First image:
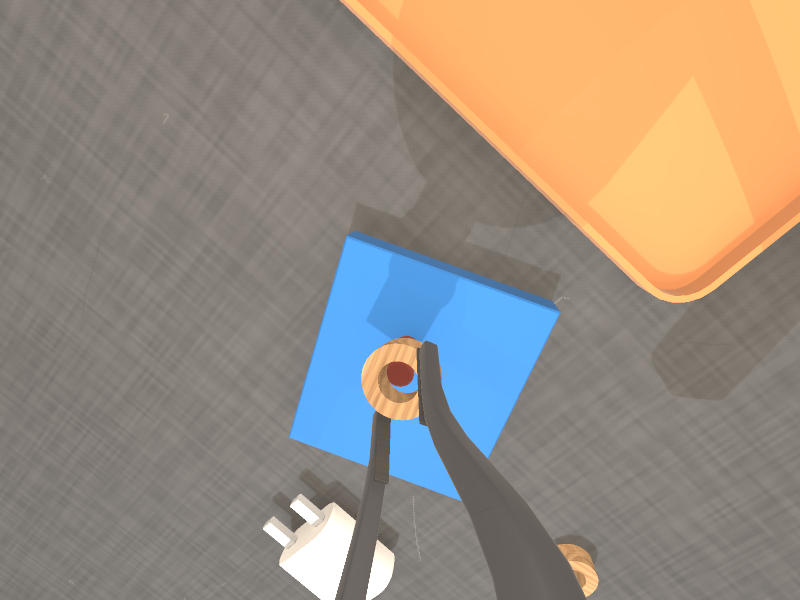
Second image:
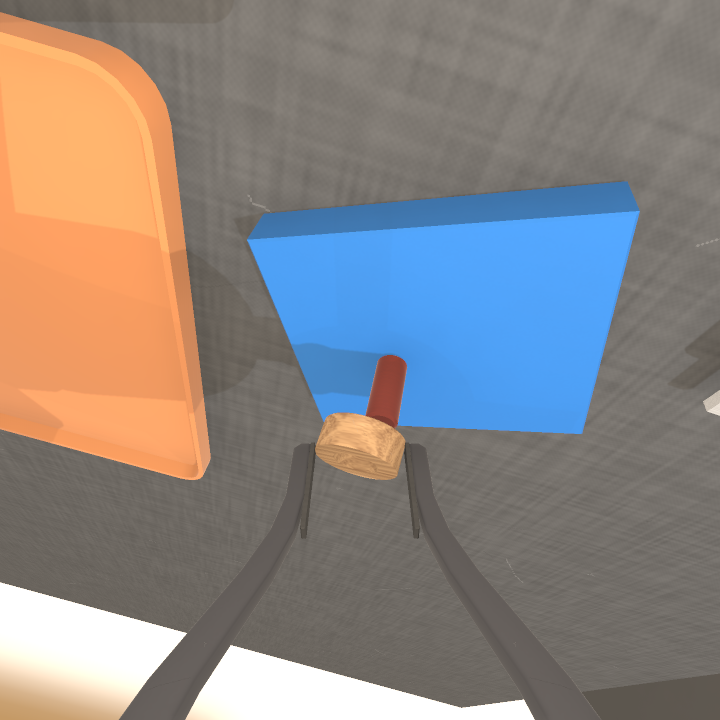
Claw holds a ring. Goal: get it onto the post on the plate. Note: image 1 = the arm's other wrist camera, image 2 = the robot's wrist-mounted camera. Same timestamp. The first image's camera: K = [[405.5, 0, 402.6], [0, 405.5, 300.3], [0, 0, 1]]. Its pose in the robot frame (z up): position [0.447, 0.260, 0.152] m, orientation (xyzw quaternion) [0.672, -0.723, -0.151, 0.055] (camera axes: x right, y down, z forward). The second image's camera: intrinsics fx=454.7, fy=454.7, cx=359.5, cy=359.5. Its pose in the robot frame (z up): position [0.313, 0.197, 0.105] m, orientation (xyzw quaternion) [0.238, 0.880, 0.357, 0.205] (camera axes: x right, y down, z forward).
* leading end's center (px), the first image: (405, 373)
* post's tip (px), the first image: (399, 375)
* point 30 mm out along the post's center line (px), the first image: (384, 427)
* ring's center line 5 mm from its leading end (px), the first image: (402, 378)
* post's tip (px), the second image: (380, 424)
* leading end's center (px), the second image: (365, 431)
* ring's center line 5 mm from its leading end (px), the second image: (360, 447)
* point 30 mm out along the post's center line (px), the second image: (361, 522)
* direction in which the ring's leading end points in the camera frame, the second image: [0.28, -0.83, 0.48]
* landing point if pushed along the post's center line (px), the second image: (367, 419)
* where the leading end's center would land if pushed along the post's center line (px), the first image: (407, 367)

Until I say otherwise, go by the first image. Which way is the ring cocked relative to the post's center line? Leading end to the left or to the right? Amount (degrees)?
right, 9.8°

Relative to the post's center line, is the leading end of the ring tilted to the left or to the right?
right

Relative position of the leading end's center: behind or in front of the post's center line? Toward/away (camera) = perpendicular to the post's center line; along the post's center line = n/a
in front

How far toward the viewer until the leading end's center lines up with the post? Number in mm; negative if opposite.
-3.4

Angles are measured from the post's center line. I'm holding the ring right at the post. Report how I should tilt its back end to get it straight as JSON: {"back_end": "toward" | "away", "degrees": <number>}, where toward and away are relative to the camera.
{"back_end": "away", "degrees": 8.7}

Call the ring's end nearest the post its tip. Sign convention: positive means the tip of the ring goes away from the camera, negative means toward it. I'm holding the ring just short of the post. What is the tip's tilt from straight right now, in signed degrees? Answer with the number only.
8.7

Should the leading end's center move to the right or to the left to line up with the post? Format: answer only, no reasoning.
left

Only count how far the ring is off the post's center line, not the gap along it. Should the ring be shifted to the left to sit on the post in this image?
Yes
